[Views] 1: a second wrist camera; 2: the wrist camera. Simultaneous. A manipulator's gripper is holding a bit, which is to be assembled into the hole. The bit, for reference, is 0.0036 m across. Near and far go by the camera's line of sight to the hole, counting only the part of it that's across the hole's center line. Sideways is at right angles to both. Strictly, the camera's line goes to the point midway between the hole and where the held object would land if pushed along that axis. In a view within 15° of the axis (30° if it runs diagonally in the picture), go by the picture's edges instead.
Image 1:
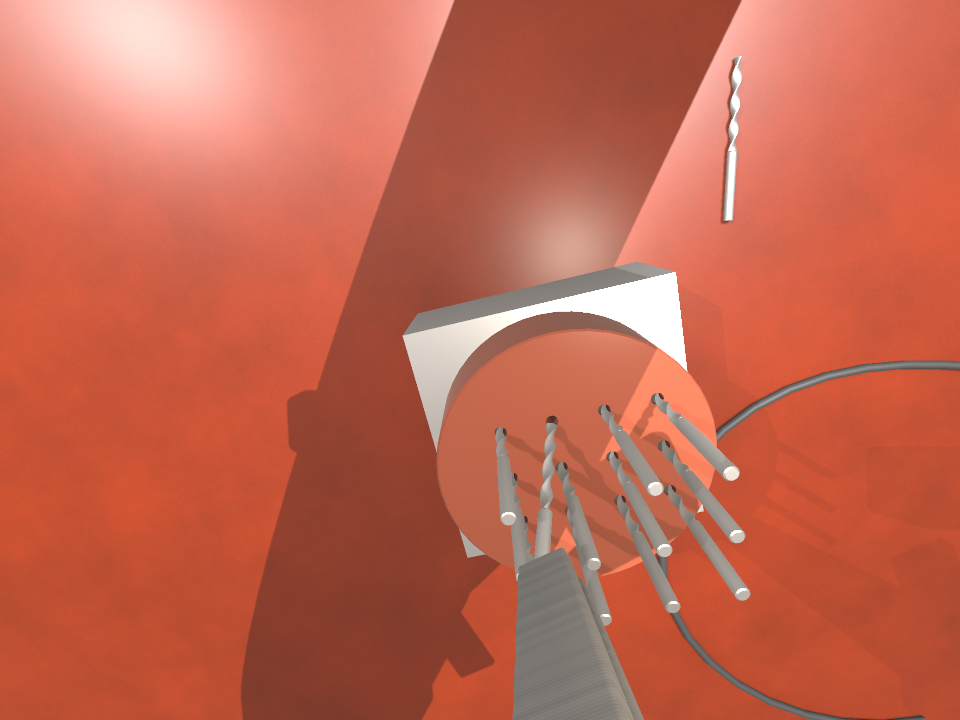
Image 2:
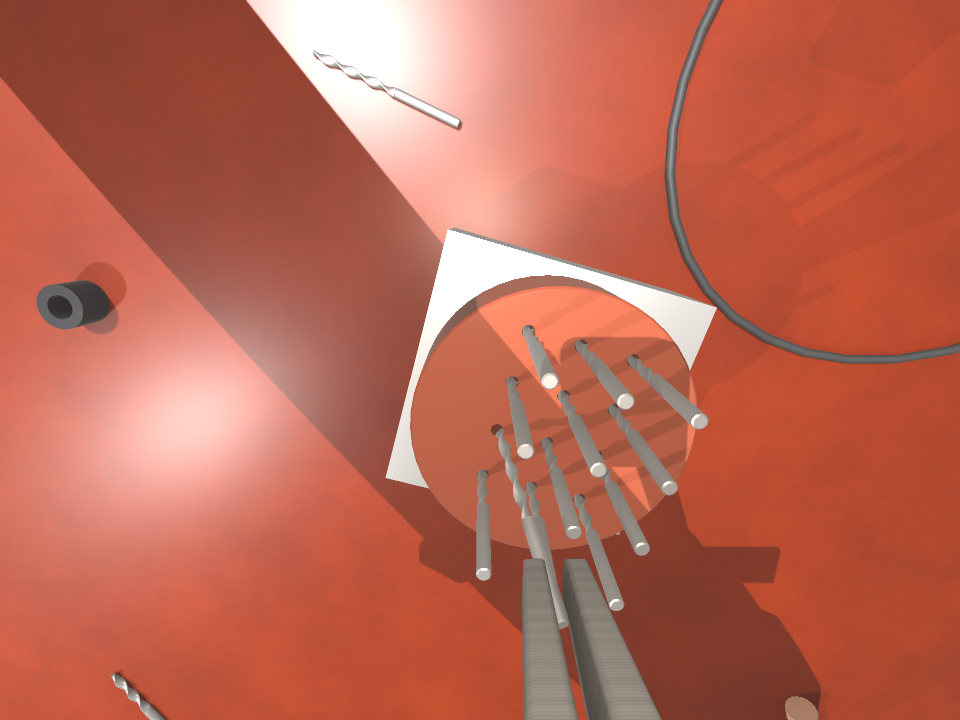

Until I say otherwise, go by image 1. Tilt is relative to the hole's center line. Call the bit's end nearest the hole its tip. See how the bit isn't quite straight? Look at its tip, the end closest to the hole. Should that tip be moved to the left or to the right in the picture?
Left
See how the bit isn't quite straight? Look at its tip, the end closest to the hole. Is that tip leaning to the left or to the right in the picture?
Right
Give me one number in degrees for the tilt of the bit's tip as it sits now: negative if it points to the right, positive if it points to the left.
-16°
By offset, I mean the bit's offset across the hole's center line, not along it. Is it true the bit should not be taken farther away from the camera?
Yes
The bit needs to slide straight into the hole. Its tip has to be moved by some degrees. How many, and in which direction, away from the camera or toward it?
14 degrees, away from the camera.
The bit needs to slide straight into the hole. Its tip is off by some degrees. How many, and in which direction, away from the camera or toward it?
14 degrees, toward the camera.
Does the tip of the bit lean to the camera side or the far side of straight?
It leans to the camera side, by 14°.
